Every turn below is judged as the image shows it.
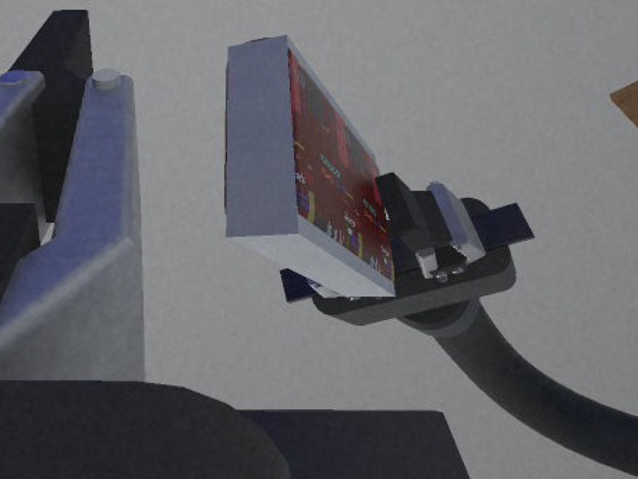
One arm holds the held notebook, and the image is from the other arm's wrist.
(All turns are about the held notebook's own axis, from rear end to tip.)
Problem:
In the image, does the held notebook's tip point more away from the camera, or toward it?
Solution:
Toward
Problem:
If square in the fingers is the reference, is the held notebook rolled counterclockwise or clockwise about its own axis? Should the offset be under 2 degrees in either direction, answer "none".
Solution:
Clockwise
